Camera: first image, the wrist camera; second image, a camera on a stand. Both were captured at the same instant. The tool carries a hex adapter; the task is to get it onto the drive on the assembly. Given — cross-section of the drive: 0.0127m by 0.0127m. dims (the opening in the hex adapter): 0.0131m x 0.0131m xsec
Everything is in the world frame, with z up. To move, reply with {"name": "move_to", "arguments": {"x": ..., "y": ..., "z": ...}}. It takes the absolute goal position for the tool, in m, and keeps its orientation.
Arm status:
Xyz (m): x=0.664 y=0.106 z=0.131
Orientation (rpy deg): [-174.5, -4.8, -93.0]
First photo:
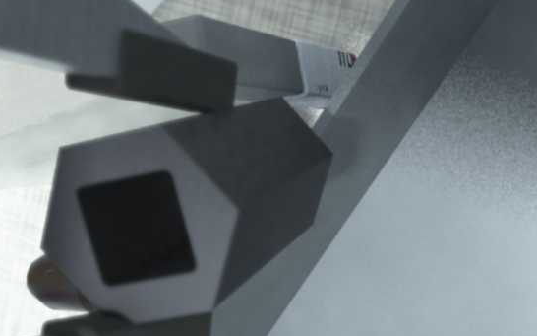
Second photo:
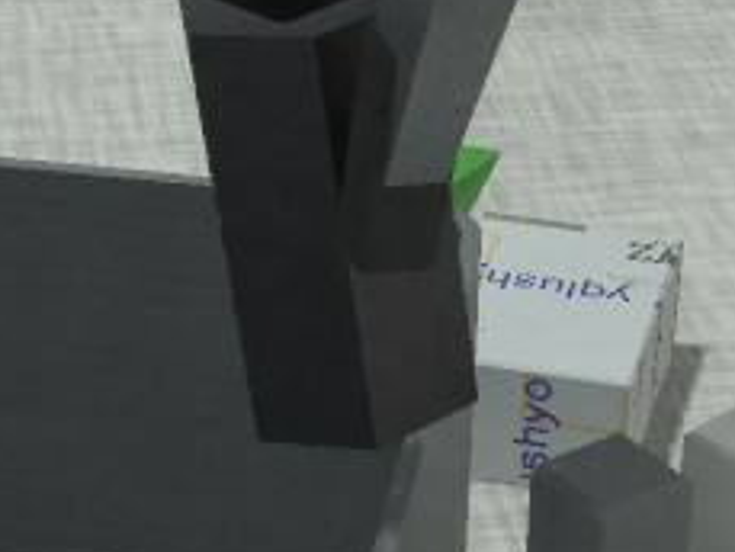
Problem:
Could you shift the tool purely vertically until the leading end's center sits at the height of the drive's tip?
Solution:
{"name": "move_to", "arguments": {"x": 0.664, "y": 0.106, "z": 0.129}}
